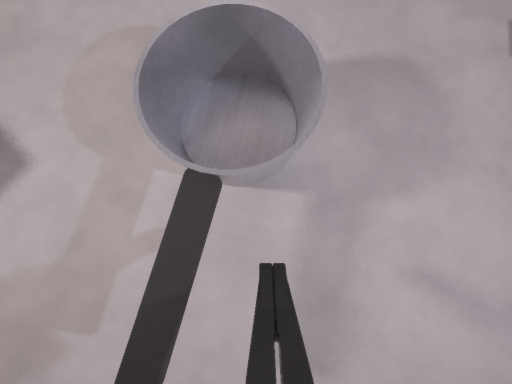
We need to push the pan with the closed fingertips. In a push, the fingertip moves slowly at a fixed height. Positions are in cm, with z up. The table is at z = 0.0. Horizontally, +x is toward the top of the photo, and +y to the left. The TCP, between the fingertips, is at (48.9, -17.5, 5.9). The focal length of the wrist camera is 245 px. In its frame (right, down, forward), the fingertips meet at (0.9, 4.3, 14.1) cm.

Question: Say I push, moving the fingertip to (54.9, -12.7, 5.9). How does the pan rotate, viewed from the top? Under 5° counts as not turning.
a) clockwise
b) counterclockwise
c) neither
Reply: a

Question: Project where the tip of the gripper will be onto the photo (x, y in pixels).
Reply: (193, 167)

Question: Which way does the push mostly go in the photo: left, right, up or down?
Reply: up

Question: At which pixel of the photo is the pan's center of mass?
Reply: (232, 122)

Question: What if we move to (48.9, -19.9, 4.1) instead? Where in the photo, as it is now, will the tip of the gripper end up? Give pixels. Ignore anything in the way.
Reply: (307, 263)

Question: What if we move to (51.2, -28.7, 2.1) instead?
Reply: (420, 229)

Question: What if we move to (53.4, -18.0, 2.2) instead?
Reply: (275, 199)

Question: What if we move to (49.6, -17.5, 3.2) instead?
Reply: (270, 253)

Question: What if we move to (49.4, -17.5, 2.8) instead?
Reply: (269, 254)

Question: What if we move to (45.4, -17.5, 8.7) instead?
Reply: (276, 358)
